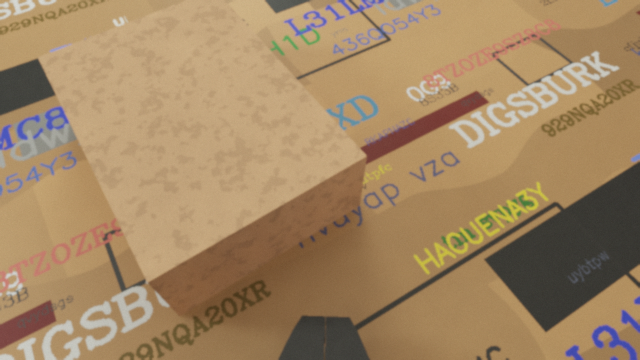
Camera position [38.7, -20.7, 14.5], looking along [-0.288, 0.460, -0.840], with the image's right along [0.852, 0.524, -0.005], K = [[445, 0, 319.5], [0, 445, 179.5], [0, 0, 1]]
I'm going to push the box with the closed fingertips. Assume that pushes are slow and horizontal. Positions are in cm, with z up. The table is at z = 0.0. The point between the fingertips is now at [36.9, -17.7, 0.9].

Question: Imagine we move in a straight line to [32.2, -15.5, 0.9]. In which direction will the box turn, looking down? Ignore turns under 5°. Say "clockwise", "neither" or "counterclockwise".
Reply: neither

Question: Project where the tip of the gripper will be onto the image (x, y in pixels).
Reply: [242, 200]

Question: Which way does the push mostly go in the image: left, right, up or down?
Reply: up

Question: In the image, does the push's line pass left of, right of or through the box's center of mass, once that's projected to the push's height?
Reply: Through it
